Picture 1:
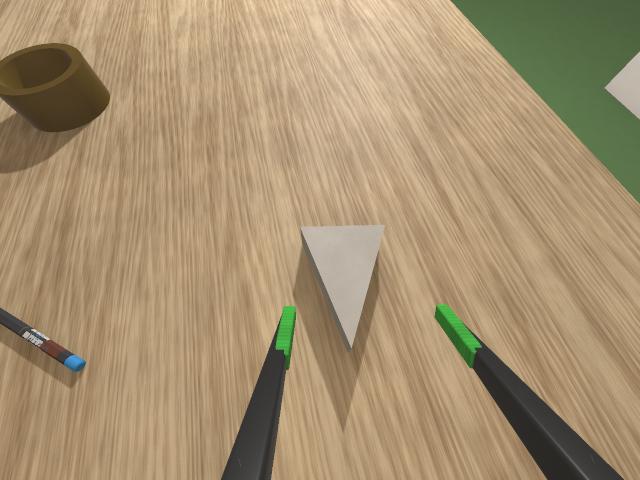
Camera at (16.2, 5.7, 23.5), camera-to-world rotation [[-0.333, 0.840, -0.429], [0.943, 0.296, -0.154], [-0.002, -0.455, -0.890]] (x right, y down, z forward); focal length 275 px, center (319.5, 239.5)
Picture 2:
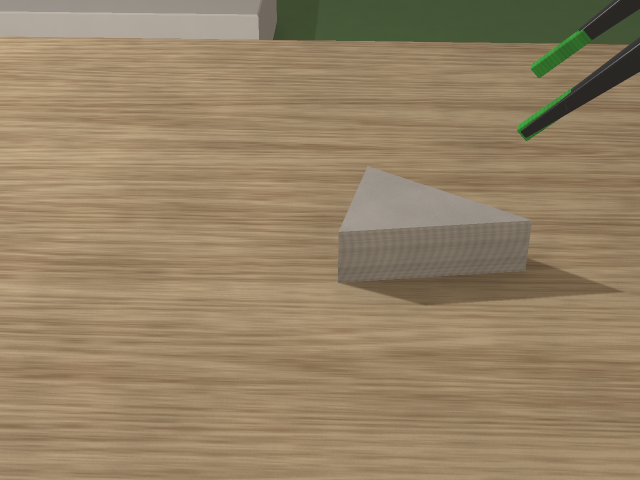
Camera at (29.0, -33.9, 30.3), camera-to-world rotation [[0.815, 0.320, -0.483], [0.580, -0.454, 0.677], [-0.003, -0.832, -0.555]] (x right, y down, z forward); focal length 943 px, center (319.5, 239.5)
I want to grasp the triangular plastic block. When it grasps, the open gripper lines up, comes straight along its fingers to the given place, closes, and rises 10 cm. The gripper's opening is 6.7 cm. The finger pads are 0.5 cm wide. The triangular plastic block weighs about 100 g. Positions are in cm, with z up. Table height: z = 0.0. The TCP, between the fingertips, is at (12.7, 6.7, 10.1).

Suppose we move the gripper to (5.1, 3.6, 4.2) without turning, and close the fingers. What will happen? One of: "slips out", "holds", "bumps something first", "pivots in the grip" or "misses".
misses
